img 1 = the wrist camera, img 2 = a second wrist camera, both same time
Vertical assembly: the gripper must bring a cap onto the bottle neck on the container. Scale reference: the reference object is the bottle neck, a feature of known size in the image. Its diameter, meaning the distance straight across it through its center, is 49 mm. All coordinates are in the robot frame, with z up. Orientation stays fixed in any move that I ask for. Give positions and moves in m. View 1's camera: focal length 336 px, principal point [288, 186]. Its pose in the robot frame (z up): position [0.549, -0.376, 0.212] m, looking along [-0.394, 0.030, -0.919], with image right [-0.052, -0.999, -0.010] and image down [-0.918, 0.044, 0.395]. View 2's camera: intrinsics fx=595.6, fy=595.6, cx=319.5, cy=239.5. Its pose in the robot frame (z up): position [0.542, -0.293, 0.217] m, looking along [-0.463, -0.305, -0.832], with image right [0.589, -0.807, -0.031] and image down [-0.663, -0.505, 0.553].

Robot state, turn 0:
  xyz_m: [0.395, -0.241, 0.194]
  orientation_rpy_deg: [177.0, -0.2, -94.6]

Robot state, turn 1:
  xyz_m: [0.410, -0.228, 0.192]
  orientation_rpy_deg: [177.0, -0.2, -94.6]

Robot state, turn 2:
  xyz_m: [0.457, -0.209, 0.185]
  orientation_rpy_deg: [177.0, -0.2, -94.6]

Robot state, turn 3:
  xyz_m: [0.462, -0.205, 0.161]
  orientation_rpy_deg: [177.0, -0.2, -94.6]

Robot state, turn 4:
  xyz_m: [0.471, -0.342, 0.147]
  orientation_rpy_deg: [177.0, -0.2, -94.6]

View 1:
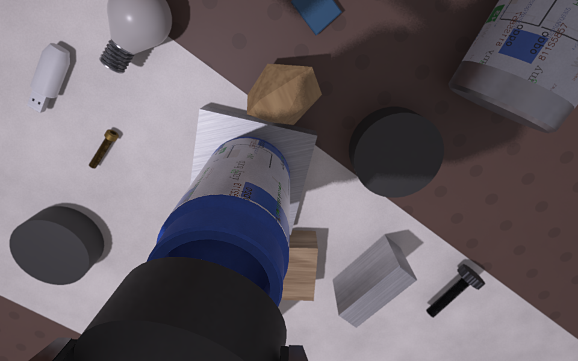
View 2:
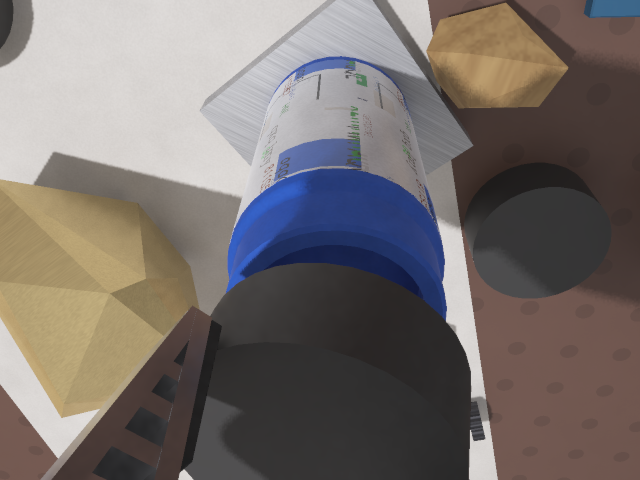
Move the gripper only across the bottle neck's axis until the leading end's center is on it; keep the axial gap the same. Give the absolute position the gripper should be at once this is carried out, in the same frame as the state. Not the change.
[0.471, -0.342, 0.147]

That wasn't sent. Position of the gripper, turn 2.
[0.457, -0.209, 0.185]

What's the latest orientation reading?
[177.0, -0.2, -94.6]
